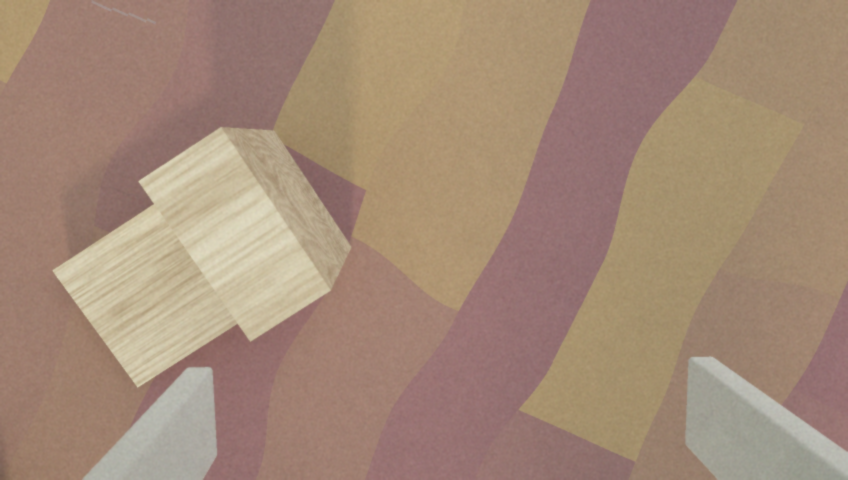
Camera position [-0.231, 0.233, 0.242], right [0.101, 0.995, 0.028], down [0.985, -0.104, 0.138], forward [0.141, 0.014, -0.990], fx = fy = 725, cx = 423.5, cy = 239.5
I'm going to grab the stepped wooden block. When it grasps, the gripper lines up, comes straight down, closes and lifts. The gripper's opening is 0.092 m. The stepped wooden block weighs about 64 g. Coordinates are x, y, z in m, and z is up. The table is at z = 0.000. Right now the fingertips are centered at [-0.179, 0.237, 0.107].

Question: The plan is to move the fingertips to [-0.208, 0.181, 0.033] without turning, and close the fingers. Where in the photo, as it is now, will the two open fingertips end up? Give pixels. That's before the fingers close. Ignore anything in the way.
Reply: [71, 240] and [392, 235]

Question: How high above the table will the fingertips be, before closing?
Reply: 0.033 m

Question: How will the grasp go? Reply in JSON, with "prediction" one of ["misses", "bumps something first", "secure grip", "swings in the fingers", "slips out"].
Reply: {"prediction": "secure grip"}

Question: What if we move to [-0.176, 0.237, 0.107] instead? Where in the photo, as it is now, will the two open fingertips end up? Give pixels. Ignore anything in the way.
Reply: [216, 425] and [687, 415]

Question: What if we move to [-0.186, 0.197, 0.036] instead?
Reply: [136, 310] and [456, 304]

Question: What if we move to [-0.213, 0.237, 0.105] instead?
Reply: [191, 236] and [674, 228]

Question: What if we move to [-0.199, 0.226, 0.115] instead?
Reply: [127, 329] and [642, 319]

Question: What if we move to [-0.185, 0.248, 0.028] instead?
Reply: [316, 291] and [620, 286]
